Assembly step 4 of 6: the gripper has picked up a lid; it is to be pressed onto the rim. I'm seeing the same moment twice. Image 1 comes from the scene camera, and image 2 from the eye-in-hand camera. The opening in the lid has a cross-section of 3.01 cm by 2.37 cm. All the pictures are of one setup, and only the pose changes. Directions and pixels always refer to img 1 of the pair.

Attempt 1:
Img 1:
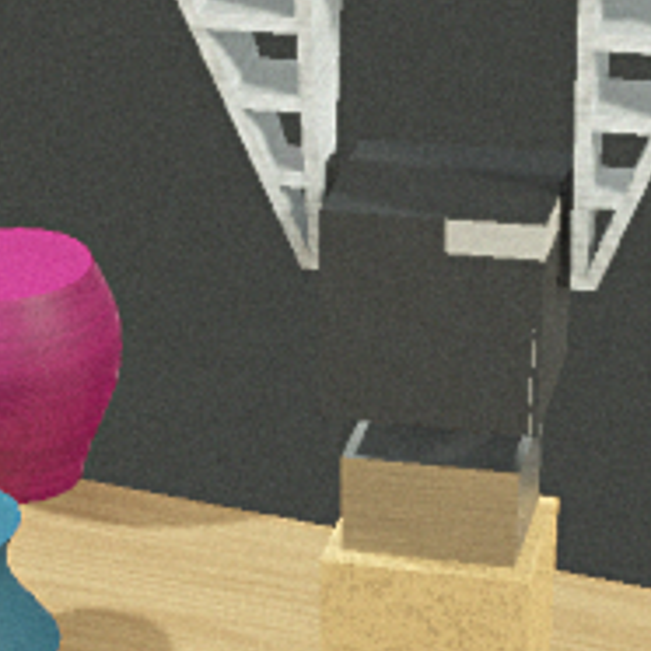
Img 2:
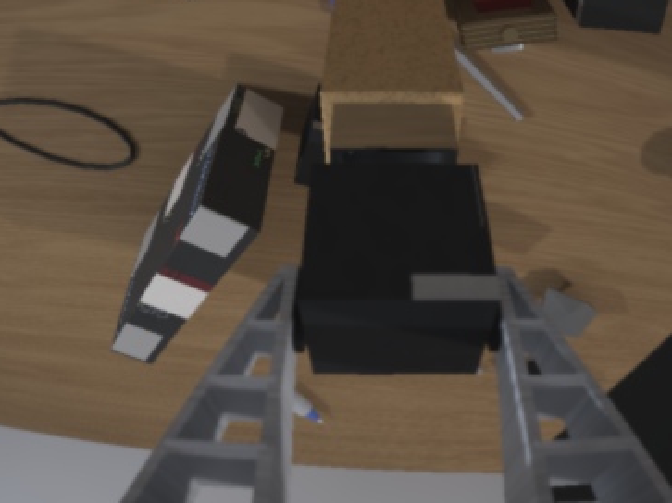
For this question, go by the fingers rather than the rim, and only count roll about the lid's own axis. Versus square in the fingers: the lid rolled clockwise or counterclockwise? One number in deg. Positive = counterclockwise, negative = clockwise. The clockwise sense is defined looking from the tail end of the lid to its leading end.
0.0
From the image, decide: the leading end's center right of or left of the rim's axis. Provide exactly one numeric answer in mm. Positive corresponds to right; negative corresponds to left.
0
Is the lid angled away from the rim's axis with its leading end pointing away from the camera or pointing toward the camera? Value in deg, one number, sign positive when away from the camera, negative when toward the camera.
0.0
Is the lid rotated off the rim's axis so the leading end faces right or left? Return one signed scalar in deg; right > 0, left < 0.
0.0
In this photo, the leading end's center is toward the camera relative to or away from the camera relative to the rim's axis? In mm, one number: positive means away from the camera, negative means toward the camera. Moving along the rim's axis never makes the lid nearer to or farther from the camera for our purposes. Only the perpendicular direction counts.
0
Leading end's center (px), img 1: [444, 388]

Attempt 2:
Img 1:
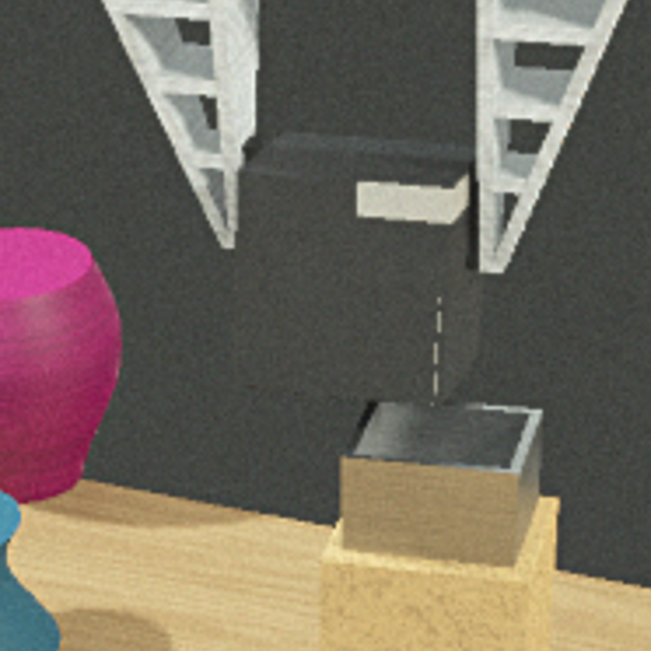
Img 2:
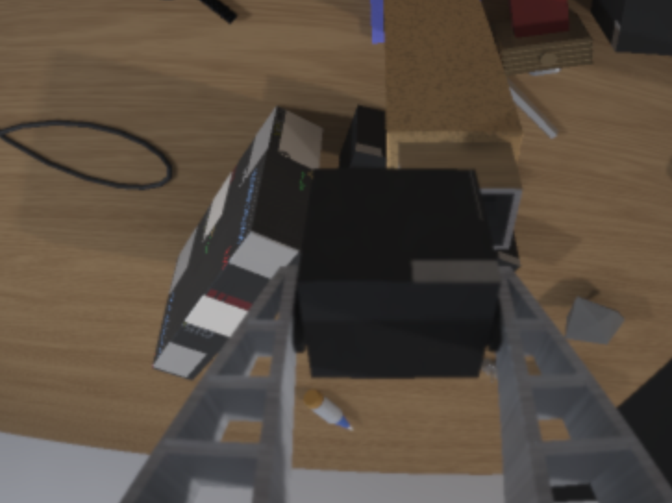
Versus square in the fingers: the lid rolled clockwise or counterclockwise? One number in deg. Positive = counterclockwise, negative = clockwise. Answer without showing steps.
0.0
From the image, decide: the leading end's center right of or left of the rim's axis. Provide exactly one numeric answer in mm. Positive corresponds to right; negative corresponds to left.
-14
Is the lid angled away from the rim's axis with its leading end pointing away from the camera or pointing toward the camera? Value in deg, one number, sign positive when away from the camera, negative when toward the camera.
-8.6
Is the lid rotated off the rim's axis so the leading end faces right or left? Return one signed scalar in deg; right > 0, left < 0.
-2.0
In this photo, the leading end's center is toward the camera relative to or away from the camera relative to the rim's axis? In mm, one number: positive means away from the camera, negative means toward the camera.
10
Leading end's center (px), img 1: [356, 371]

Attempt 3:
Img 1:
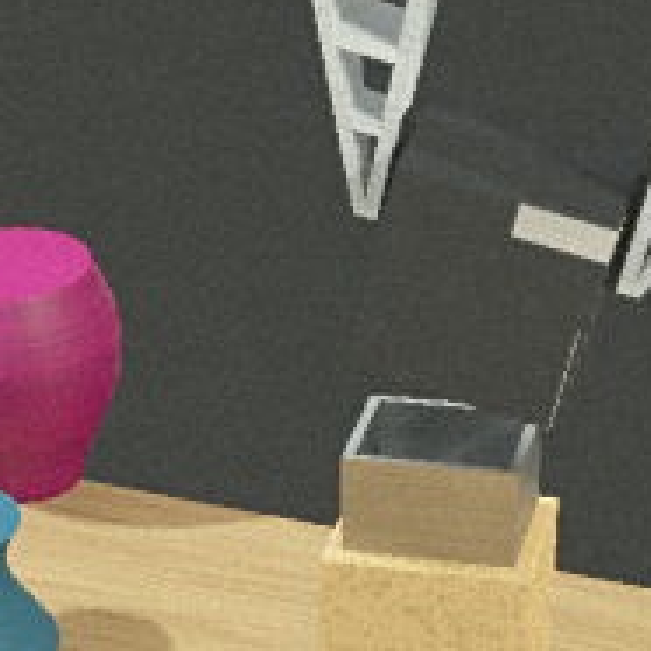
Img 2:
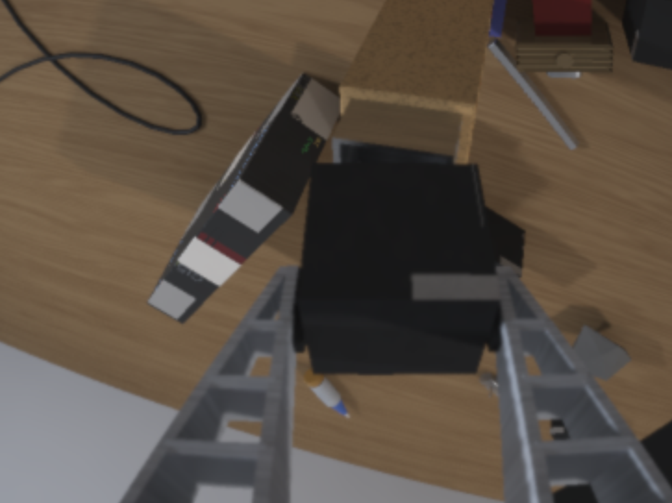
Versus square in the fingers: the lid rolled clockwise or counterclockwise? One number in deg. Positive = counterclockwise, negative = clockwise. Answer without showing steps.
0.0
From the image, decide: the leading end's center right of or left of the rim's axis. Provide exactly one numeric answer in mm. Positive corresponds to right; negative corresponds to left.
3
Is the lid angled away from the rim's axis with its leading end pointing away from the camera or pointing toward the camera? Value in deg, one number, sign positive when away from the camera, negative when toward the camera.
3.2
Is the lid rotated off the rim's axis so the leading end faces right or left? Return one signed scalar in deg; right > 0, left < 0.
-12.5
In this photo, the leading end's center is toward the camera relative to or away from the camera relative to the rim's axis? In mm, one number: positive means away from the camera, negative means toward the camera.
2
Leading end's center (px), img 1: [467, 360]
